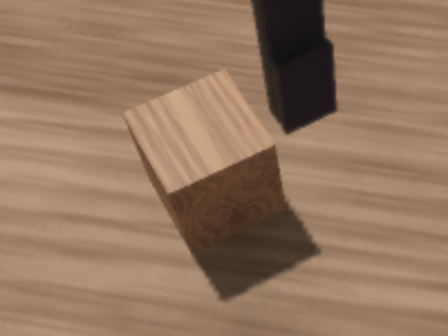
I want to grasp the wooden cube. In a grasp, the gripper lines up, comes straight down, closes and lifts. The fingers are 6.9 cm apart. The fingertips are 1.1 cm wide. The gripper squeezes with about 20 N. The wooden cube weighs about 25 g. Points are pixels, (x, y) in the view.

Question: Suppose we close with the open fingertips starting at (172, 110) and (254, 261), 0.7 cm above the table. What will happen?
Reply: It's held firmly, and lifts cleanly.
